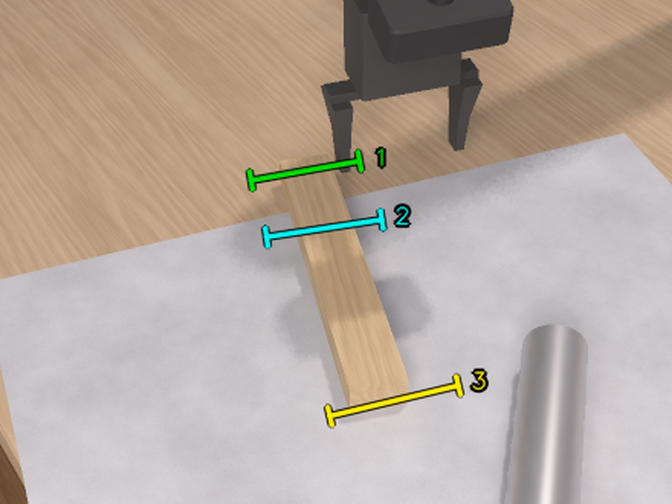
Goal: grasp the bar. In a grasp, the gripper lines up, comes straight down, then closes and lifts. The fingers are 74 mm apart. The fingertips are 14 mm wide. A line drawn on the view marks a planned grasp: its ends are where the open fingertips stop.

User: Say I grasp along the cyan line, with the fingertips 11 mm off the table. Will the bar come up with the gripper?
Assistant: Yes.
